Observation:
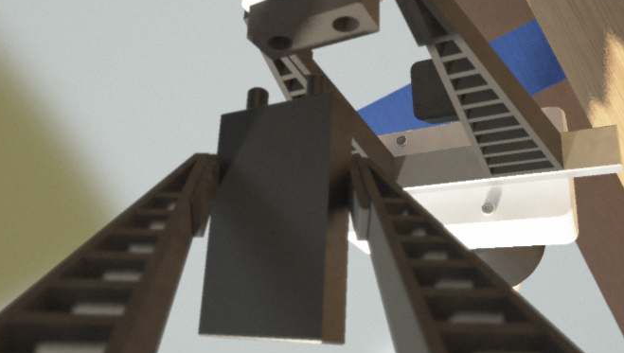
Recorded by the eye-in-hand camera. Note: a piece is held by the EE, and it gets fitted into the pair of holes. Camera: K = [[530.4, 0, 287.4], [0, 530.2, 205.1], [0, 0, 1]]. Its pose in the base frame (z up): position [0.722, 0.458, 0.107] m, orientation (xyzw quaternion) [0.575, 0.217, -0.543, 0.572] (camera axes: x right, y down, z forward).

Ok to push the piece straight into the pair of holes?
No. Move the piece 5.2 mm right and 10.2 mm to the near side. Then slide it straight in.
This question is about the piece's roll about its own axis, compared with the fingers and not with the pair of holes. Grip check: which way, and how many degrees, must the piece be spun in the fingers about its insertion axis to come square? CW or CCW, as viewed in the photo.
CW 31°
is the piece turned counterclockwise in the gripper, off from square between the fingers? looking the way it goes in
yes
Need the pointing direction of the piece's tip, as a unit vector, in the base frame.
[-0.92, -0.01, -0.40]
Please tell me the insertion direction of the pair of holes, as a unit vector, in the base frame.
[-0.92, 0.00, -0.38]
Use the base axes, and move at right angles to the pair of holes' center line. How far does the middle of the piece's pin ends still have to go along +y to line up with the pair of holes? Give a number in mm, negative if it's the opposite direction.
7.5
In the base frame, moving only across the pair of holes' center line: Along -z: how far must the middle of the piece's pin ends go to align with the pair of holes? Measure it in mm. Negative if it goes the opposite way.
7.9
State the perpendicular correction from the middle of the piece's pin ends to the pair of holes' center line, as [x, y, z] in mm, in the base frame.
[3.3, 7.5, -7.9]
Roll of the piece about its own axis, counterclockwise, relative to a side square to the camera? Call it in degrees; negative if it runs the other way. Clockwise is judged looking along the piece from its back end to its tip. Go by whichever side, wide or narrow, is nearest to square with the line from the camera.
32
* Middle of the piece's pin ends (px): [287, 84]
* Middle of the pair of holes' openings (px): [311, 34]
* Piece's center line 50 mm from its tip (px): [272, 296]
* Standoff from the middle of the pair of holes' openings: 7.2 mm
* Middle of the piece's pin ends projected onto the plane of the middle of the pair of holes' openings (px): [288, 57]
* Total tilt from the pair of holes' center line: 1 degree
